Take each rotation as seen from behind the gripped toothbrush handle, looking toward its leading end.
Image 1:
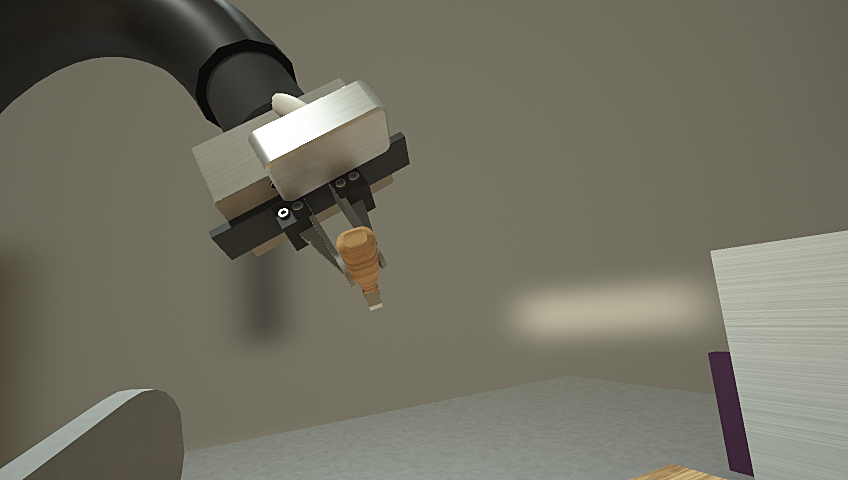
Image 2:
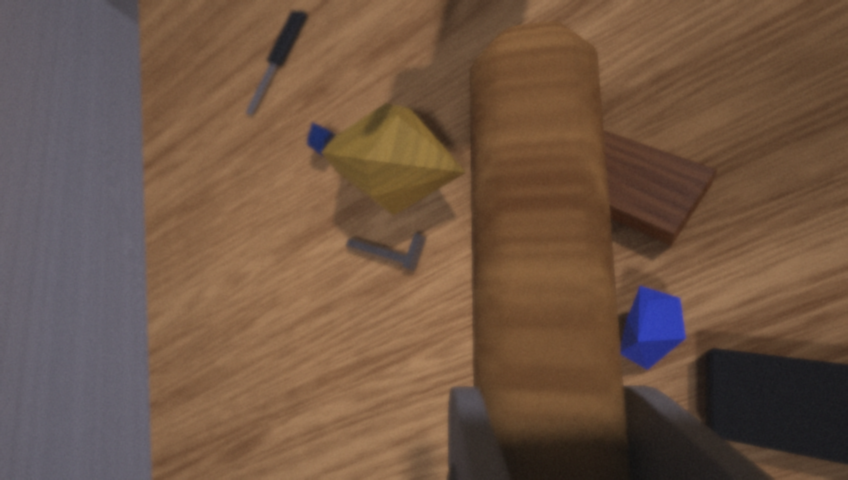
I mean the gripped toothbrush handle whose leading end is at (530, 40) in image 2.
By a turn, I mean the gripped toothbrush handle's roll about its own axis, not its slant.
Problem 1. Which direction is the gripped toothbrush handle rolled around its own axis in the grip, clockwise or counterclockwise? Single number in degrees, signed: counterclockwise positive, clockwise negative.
+13
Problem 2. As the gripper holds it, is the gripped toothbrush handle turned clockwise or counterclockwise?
Counterclockwise
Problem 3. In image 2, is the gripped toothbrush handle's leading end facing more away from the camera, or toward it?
Away
